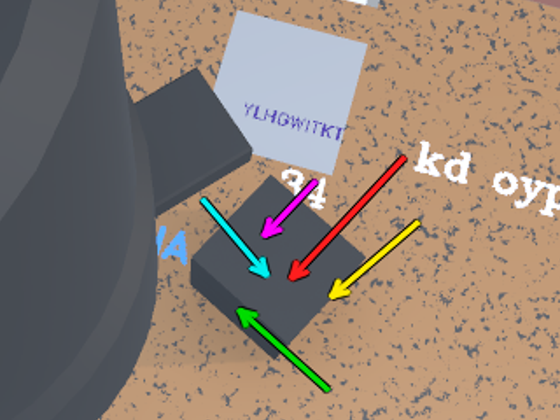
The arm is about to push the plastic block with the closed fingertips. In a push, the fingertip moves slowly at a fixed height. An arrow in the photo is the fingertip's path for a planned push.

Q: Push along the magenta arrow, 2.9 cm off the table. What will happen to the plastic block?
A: It slides, and turns counterclockwise by about 20° (seen from above).
